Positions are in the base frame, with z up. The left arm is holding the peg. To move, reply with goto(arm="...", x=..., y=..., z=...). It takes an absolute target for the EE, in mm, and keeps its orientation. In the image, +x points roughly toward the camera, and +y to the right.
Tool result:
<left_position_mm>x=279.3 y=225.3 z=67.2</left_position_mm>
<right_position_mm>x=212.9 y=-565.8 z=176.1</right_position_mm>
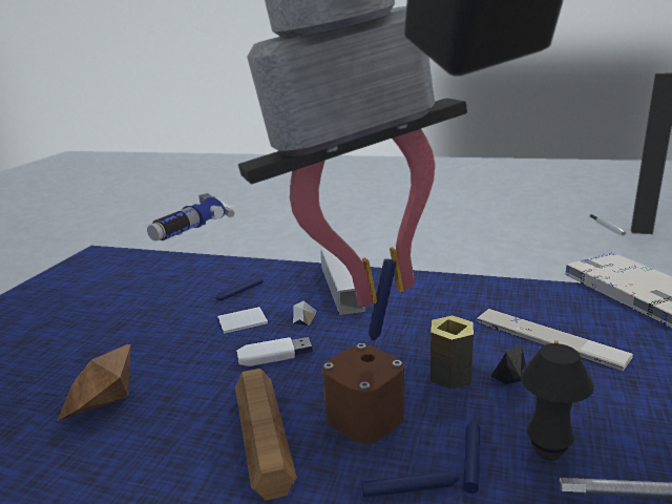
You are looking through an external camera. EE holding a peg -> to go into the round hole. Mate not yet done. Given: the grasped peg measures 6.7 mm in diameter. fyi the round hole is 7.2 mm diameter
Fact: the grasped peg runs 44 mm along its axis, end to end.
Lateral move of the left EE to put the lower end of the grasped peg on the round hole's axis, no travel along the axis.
goto(arm="left", x=277.8, y=222.3, z=67.2)
